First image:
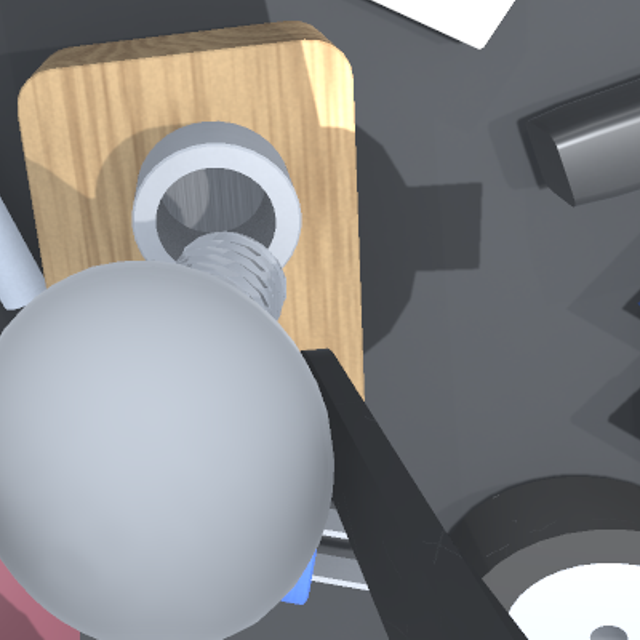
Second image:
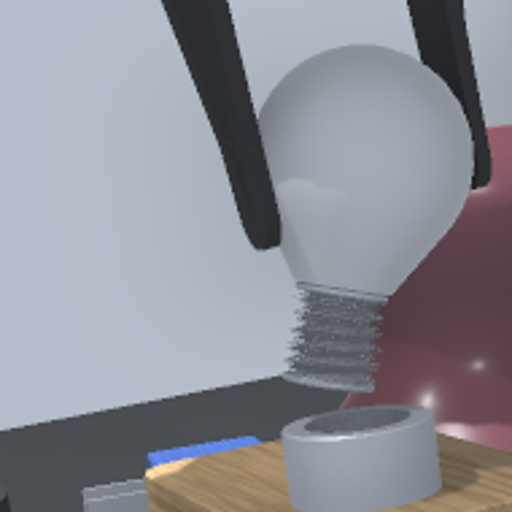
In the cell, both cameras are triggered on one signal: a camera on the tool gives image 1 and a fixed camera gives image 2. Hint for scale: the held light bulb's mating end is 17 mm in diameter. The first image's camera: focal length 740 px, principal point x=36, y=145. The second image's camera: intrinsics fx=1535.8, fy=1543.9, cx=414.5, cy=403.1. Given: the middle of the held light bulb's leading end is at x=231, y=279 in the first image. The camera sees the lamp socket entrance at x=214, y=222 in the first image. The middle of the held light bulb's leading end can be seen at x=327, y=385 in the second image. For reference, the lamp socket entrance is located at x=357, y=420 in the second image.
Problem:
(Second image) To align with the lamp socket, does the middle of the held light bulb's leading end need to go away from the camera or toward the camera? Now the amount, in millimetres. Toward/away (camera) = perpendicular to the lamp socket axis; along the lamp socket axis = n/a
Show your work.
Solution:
The second image: leading end at x=327, y=385, lamp socket at x=357, y=420
The first image: leading end at x=231, y=279, lamp socket at x=214, y=222
Let g be the gap along the axis, d the offset away from the second image's camera, and s the offset to the right in the second image
s ≈ -4.3 mm
In the second image it looks 6.6 mm out along the axis: 0.98 g + 0.18 d = 6.6
In the first image it looks 8.8 mm out along the axis: 0.4 g + 0.85 d - 0.35 s = 8.8
Solving: g = 5.6 mm, d = 5.9 mm
=> Toward, 5.9 mm
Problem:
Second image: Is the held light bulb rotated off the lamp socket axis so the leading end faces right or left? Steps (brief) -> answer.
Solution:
Leading end at x=327, y=385
50 mm back along its center line: x=371, y=96
If it were straight, that would be at x=290, y=92
The difference has a component of 80.7 px right
At about 5.9 px/mm, that's 80.7 / 5.9 = 13.7 mm
Its tail end leans asin(13.7 / 50) = 16° that way, so its leading end points left
=> Left
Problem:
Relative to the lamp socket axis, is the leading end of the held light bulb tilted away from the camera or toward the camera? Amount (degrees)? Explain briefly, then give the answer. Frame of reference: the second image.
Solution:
If it were straight, the held light bulb would be seen about 81° from end-on
It's seen about 86° from end-on
Its tail end leans 86 - 81 = 5° away from the camera, so its leading end points toward the camera
=> Toward, 5°
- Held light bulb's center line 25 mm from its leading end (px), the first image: x=182, y=368
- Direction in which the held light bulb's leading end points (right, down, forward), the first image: [0.46, -0.29, 0.84]
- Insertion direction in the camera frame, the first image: [0.19, -0.30, 0.94]
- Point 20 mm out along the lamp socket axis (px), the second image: x=342, y=304
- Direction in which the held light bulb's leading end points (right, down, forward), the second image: [-0.16, 0.99, 0.07]
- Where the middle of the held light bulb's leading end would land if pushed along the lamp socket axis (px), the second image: x=331, y=417
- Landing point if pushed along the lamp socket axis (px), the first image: x=229, y=263
